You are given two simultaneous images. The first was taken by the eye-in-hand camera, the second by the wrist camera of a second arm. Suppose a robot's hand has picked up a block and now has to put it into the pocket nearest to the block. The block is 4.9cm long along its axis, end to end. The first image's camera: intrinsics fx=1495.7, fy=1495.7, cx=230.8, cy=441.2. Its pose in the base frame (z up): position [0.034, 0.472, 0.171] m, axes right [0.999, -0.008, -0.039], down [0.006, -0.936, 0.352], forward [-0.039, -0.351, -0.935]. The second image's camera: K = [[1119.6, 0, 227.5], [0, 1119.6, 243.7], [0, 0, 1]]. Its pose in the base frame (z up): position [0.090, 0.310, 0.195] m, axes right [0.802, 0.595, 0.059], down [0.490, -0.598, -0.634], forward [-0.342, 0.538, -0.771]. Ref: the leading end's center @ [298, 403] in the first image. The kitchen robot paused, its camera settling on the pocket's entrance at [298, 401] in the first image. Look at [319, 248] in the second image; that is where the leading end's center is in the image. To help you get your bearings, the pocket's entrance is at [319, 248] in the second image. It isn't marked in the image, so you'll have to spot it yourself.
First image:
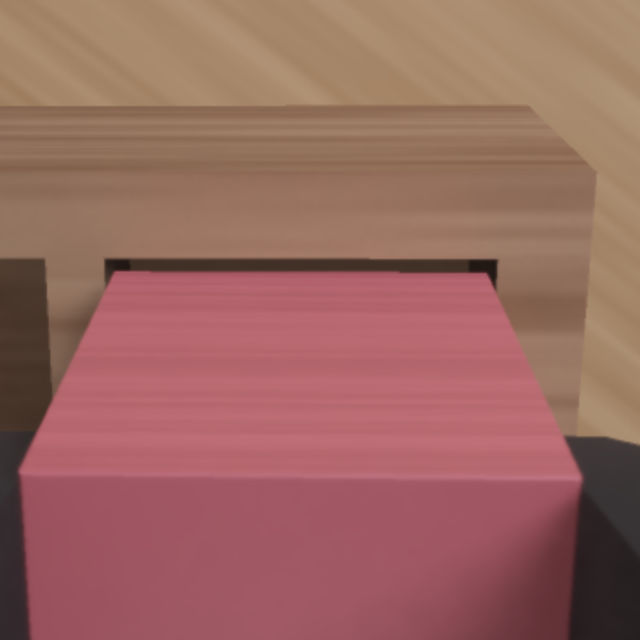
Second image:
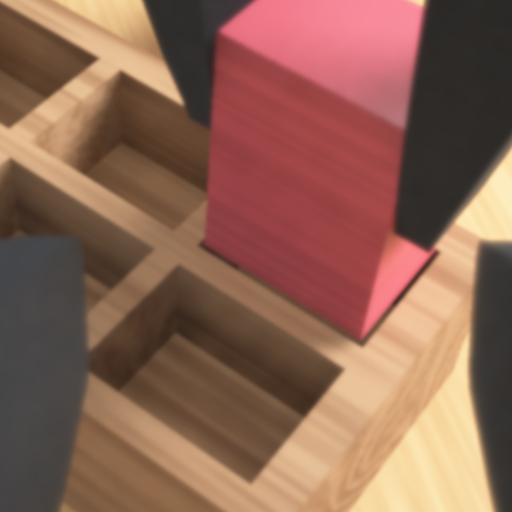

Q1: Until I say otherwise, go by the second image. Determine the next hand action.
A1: It's lined up and straight, so push it straight in.
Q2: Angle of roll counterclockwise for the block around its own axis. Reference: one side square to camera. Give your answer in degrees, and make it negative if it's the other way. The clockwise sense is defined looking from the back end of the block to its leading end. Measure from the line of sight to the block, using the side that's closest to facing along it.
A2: -26
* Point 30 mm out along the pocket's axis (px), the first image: [300, 534]
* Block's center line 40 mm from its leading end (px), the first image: [296, 599]
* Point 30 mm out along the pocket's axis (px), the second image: [343, 129]
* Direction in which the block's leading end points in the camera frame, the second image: [-0.05, 0.64, 0.77]
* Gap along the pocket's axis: 0.3 mm
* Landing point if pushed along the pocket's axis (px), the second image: [319, 249]
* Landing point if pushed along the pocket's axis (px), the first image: [298, 402]
